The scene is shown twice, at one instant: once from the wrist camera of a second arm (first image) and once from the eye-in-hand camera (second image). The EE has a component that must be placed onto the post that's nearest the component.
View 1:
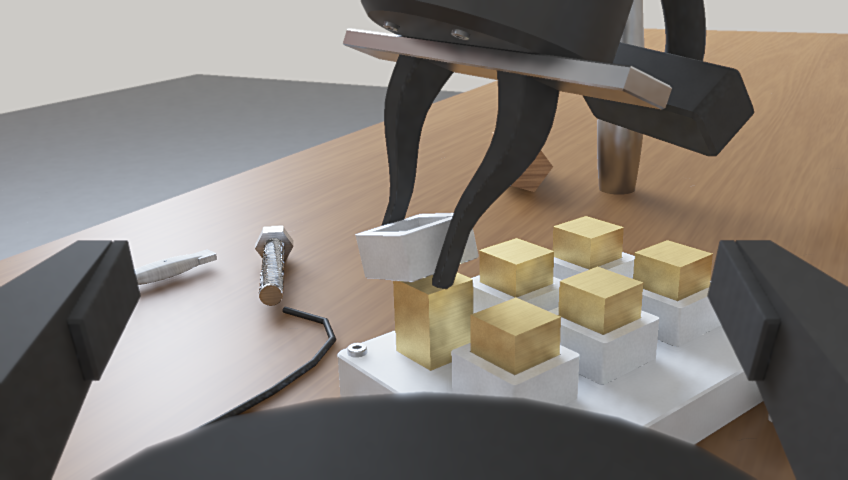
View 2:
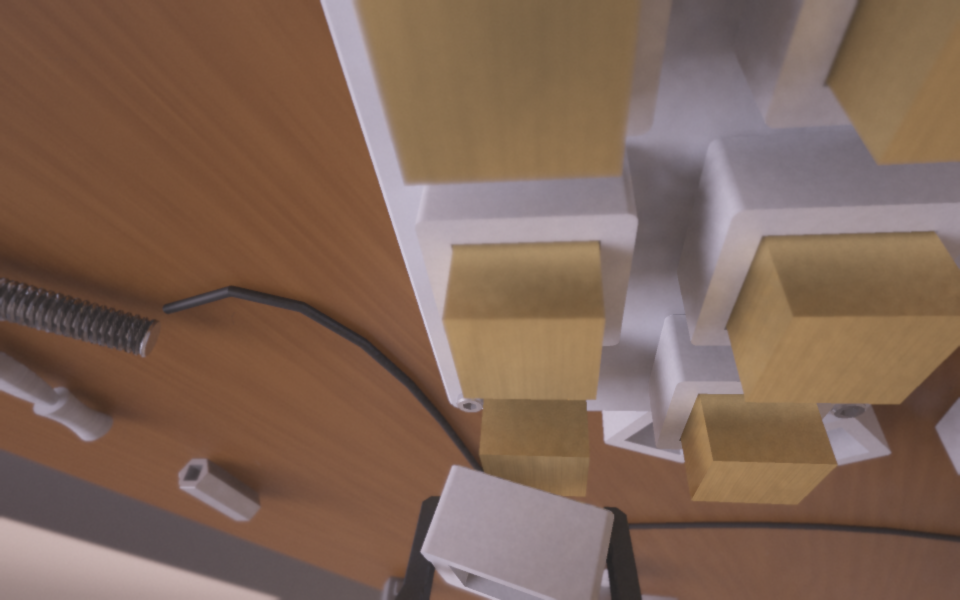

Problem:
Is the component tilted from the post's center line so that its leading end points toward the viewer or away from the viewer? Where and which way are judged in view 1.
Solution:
Toward

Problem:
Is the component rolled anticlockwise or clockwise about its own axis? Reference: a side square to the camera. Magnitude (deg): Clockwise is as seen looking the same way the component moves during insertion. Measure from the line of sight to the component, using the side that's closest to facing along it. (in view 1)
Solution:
Anticlockwise, 34 degrees

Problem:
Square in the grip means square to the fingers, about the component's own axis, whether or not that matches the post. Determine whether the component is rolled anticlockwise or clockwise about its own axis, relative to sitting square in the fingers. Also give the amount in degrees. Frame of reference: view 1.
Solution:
Anticlockwise, 4 degrees

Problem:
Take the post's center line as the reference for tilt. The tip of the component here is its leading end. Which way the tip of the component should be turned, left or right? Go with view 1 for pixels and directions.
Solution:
It should be turned to the left.

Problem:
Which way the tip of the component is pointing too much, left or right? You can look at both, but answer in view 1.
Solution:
It points too much to the right.

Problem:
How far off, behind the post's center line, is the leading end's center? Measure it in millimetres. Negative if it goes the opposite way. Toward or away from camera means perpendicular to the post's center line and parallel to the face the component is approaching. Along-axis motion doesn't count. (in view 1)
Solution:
-2.0

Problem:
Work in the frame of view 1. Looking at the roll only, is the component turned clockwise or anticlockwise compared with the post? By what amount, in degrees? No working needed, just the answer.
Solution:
0 degrees

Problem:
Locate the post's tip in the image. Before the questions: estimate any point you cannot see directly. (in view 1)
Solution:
x=432, y=278

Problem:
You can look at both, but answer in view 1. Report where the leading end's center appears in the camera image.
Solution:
x=421, y=267

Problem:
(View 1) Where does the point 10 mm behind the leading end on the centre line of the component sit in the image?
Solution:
x=414, y=236

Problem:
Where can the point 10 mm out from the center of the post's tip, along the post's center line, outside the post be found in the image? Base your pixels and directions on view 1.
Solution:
x=432, y=248

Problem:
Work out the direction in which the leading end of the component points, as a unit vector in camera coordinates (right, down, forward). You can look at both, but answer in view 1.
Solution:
[0.21, 0.96, 0.16]

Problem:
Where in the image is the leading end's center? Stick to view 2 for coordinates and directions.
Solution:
x=532, y=510

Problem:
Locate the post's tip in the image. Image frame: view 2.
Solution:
x=535, y=476

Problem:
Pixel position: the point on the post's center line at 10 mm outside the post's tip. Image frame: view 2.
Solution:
x=534, y=537

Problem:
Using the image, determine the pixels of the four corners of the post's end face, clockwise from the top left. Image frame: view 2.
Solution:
x=479, y=454, x=589, y=457, x=585, y=496, x=489, y=492

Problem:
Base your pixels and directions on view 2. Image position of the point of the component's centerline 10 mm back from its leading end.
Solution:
x=516, y=570

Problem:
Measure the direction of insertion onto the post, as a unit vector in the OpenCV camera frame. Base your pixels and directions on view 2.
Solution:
[0.08, -0.78, 0.62]

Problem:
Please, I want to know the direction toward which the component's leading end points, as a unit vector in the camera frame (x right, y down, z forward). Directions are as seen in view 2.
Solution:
[0.32, -0.78, 0.54]

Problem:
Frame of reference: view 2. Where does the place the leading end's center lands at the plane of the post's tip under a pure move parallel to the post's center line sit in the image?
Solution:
x=533, y=485

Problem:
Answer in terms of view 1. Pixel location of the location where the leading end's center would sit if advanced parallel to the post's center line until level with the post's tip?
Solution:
x=421, y=281

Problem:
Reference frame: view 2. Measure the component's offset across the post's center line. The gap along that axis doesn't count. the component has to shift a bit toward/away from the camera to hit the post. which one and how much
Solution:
toward, 4.0 mm

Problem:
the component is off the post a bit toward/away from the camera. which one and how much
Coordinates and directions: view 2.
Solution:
away, 4.0 mm

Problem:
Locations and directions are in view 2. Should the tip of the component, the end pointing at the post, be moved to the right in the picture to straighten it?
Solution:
No

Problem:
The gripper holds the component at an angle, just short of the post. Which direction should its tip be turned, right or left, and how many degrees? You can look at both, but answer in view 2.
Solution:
Left, 15 degrees
